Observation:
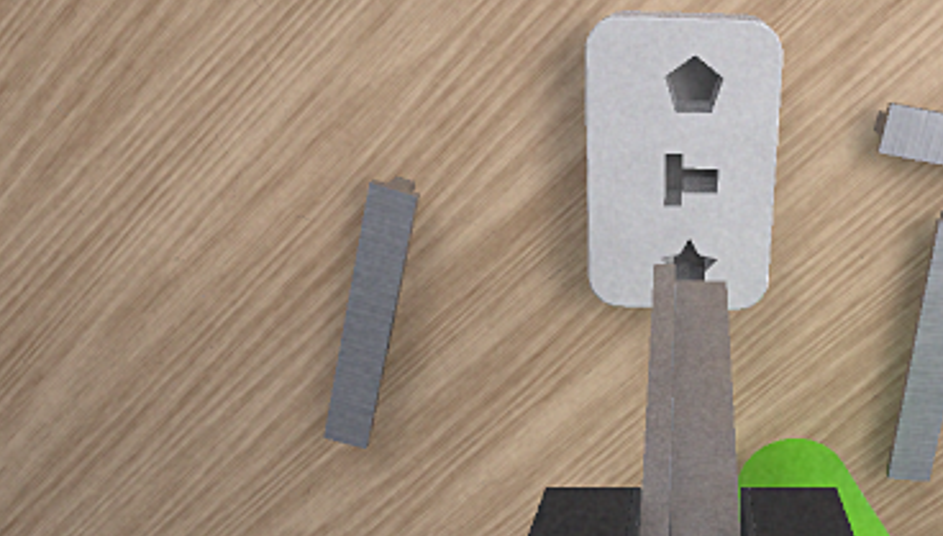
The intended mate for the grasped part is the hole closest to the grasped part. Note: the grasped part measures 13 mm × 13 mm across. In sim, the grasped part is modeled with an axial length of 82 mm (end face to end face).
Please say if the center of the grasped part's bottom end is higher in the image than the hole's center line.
No

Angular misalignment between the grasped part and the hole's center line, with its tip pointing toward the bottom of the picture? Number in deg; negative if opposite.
-15

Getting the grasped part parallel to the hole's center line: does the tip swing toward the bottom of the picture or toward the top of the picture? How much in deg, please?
Down, 15°
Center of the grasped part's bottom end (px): (690, 293)
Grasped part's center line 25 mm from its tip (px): (690, 382)
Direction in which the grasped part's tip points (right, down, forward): [0.00, -0.62, 0.78]
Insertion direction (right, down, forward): [0.00, -0.40, 0.92]

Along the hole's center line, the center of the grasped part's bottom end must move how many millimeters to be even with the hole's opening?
Unclear from nearly end-on: probably 71 to 97 mm. A look from the side would help.
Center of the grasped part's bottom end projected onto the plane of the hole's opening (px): (690, 189)
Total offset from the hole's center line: 2.2 mm
